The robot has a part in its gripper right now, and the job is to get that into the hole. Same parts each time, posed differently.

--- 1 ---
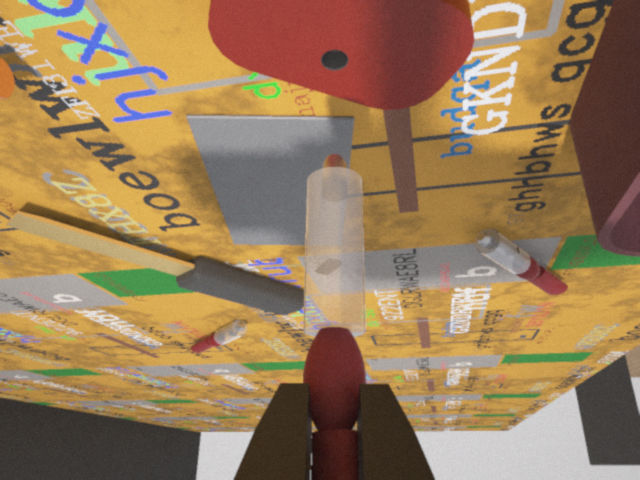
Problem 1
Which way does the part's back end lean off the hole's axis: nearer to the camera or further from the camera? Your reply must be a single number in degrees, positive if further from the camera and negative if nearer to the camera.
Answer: 0
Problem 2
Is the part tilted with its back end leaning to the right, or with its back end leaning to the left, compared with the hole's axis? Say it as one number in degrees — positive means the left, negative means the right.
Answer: 0
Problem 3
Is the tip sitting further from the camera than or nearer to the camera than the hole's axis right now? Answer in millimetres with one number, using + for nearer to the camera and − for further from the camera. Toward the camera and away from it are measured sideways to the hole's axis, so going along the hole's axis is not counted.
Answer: 0
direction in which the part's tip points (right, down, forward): [0.01, -0.91, 0.42]

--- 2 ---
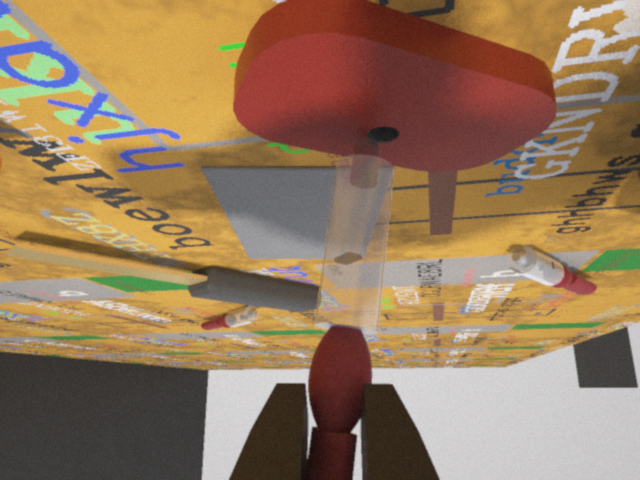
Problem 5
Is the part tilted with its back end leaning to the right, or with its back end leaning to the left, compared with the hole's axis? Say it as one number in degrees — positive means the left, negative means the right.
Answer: 8
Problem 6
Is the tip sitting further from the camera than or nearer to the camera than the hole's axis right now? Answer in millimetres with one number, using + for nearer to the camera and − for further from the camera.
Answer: -1
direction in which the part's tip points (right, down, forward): [0.13, -0.95, 0.28]

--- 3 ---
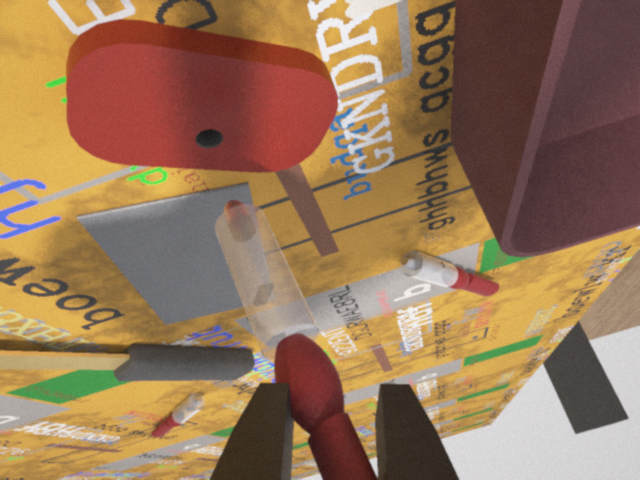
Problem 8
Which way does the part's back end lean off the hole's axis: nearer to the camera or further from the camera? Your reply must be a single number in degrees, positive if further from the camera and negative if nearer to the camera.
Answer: -10
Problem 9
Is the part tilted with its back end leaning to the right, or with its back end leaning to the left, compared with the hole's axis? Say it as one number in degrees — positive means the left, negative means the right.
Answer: -9
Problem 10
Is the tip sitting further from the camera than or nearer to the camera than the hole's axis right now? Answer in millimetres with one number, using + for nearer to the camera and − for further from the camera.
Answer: -3
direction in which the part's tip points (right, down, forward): [-0.39, -0.72, 0.57]

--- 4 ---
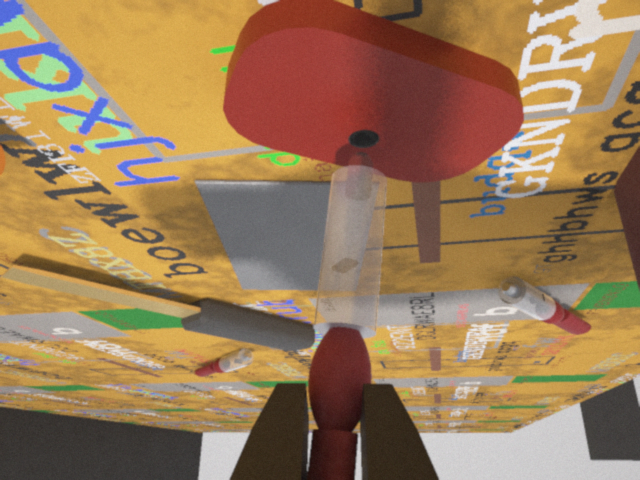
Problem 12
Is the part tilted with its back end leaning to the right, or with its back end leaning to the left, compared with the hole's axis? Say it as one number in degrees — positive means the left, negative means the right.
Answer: 6
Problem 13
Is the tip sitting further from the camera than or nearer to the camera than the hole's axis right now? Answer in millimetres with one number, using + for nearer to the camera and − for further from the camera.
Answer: -1
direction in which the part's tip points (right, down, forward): [0.11, -0.91, 0.40]
